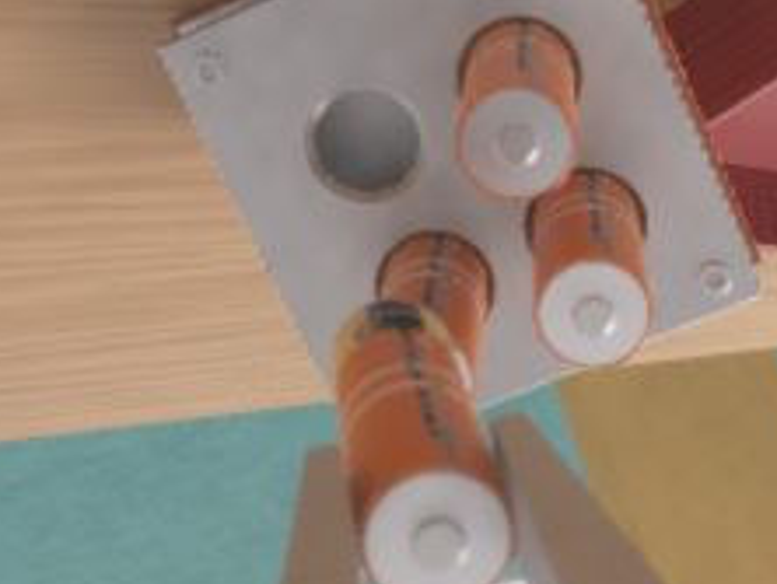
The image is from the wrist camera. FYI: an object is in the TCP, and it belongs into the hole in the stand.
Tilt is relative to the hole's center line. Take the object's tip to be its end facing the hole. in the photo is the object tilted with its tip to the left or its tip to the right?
left
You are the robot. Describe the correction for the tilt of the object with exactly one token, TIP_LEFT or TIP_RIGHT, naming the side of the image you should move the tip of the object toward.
TIP_RIGHT
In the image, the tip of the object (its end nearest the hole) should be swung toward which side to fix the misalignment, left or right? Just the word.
right
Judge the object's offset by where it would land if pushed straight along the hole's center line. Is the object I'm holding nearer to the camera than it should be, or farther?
It's farther than it should be.
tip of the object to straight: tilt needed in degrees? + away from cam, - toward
-4.7°
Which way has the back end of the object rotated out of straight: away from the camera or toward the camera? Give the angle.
Toward the camera, 4.7°
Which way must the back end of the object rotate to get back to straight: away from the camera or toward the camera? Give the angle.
Away from the camera, 4.7°
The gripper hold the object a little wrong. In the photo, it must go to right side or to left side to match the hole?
Left side
